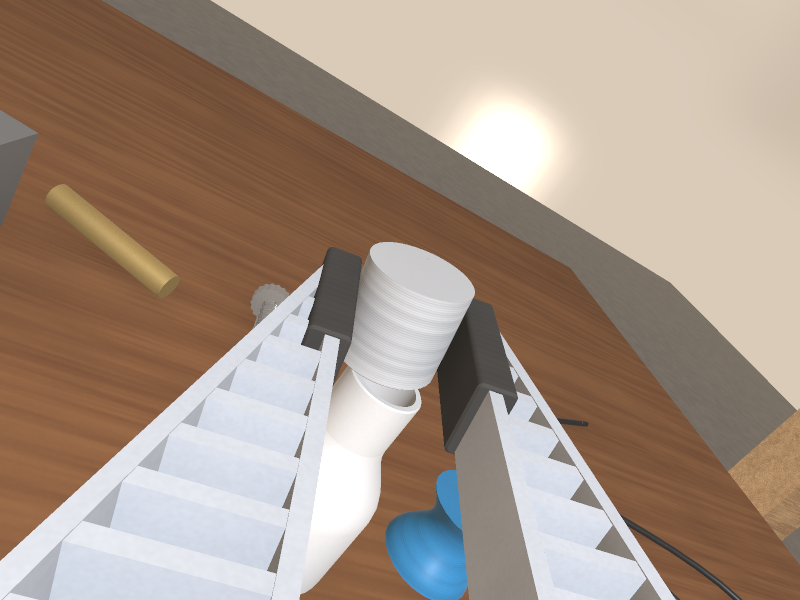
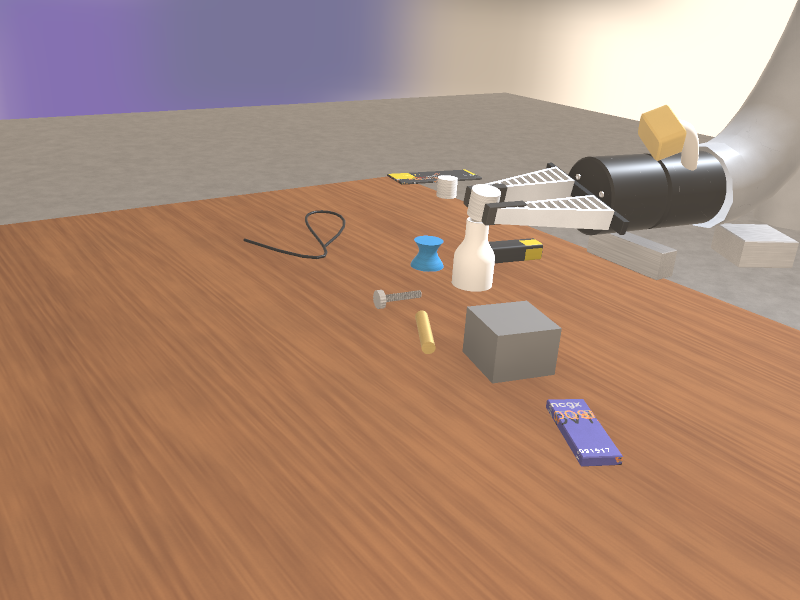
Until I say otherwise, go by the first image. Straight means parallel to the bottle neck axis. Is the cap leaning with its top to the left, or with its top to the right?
Top to the left
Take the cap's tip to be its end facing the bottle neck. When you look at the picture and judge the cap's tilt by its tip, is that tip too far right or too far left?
The tip is too far right.
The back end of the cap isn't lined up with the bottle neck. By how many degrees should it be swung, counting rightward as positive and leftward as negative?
+11°
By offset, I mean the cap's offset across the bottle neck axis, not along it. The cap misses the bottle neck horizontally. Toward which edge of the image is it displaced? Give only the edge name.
left
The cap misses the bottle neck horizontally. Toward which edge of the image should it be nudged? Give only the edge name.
right
